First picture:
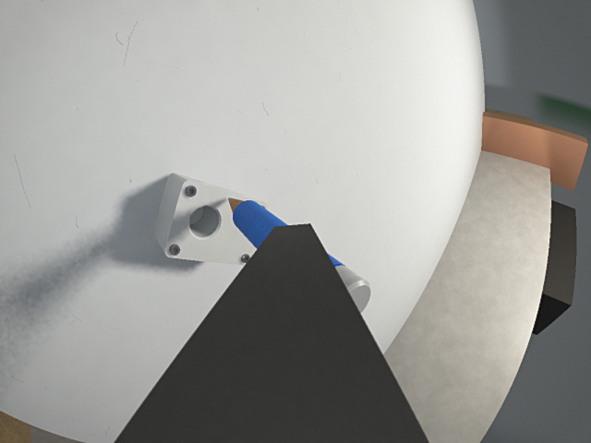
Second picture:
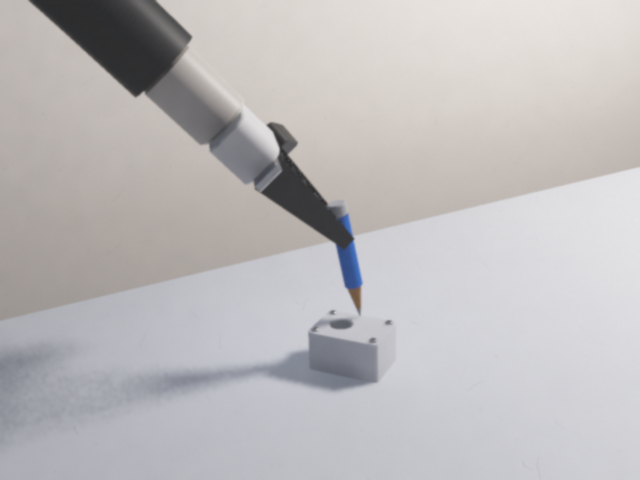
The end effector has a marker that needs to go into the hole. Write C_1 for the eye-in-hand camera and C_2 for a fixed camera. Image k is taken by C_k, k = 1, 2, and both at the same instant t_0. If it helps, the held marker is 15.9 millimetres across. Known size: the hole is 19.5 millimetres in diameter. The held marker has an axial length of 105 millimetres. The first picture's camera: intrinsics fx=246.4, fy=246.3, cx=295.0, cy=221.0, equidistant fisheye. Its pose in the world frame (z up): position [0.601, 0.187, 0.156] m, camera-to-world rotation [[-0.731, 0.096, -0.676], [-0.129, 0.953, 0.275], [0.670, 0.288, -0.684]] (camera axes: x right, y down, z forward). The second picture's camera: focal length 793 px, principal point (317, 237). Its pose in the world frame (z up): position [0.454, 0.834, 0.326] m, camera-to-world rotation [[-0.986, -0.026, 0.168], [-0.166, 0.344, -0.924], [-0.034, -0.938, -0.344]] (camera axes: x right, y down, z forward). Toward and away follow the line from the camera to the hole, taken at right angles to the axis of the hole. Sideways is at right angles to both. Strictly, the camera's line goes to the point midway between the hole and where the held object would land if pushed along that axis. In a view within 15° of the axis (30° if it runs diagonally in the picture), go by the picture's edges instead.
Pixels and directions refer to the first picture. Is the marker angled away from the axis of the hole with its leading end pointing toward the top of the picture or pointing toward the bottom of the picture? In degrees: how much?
8° up

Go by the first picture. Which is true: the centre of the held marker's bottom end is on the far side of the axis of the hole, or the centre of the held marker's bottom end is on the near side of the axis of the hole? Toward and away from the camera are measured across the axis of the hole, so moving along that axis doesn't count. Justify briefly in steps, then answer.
The first picture: leading end at (229, 198), hole at (205, 222)
The second picture: leading end at (360, 315), hole at (341, 323)
Let g be the gap along the axis, d the offset away from the first picture's camera, and s the offset downward in the first picture
s ≈ -19.7 mm
In the first picture it looks 2.8 mm out along the axis: 0.48 g + 0.87 d + 0.12 s = 2.8
In the second picture it looks 6.7 mm out along the axis: 0.9 g - 0.29 d - 0.34 s = 6.7
Solving: g = 1.6 mm, d = 5.0 mm
Answer: far side

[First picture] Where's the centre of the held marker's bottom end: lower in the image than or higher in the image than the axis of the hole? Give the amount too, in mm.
19.7 mm higher

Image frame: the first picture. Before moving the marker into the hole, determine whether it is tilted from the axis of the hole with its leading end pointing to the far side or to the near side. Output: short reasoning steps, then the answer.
Leading end at (229, 198)
50 mm back along its center line: (264, 230)
If it were straight, that would be at (281, 223)
The difference has a component of 9.2 px to the near side
At about 1.67 px/mm, that's 9.2 / 1.67 = 5.5 mm
Its rear end leans asin(5.5 / 50) = 6° that way, so its leading end points to the far side
Answer: far side

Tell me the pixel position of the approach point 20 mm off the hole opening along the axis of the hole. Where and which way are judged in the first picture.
(219, 233)

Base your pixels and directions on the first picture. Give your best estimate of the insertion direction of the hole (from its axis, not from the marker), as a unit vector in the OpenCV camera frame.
[-0.67, -0.29, 0.68]

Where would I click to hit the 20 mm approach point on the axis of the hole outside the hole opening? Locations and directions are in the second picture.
(340, 302)

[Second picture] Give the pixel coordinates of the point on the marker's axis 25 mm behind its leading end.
(354, 289)

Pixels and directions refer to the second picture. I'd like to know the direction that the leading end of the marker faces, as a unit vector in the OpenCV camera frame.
[0.21, 0.91, 0.36]

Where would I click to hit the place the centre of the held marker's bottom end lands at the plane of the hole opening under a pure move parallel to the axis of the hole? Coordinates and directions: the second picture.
(360, 317)

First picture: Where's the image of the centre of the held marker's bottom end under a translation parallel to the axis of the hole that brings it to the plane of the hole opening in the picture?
(228, 198)

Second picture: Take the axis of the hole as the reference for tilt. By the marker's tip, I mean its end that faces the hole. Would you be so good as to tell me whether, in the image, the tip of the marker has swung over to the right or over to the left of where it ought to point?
It has swung 10° over to the right.

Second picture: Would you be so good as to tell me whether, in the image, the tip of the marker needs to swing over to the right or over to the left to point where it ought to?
It needs to swing 10° over to the left.

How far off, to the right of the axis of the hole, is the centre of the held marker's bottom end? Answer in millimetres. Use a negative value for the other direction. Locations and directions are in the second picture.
+16.4

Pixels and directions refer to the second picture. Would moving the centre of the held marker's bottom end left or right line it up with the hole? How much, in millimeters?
16.4 mm left

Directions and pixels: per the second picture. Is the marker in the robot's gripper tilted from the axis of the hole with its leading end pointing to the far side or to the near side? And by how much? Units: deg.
2° to the far side

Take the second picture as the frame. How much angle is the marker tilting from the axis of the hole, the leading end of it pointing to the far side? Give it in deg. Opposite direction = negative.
+2
